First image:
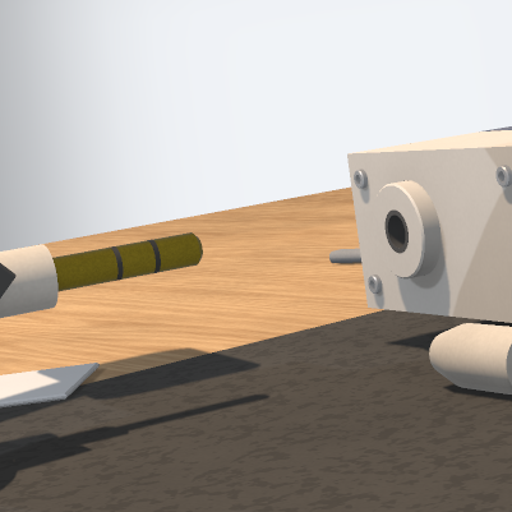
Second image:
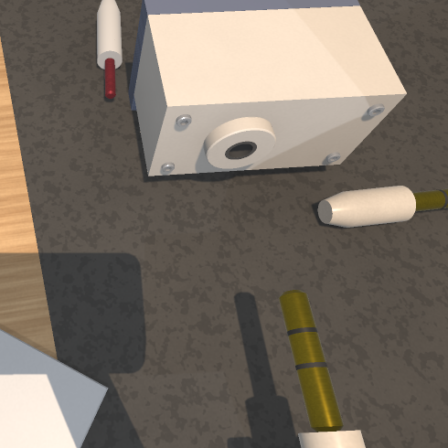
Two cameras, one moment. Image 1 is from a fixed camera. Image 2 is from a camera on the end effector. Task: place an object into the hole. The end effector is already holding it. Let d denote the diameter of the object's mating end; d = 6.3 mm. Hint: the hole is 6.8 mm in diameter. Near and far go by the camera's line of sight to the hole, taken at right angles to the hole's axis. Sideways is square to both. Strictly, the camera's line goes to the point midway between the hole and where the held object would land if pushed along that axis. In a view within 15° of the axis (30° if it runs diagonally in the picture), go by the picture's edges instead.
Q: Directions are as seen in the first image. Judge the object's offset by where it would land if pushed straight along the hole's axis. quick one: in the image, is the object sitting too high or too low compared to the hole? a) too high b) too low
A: a
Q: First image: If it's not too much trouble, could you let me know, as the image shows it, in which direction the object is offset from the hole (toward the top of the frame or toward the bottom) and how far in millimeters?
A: Toward the top of the frame, 4.2 mm
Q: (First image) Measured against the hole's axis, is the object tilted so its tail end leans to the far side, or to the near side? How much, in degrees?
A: far side, 2°
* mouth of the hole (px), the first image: (396, 231)
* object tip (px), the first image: (198, 248)
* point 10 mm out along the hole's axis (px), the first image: (354, 239)
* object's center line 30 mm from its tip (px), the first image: (47, 276)
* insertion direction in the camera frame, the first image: [0.85, -0.13, 0.51]
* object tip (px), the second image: (291, 292)
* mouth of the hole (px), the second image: (240, 150)
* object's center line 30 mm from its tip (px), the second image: (328, 431)
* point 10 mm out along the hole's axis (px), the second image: (249, 179)
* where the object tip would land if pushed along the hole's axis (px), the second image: (246, 141)
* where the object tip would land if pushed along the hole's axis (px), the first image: (394, 211)
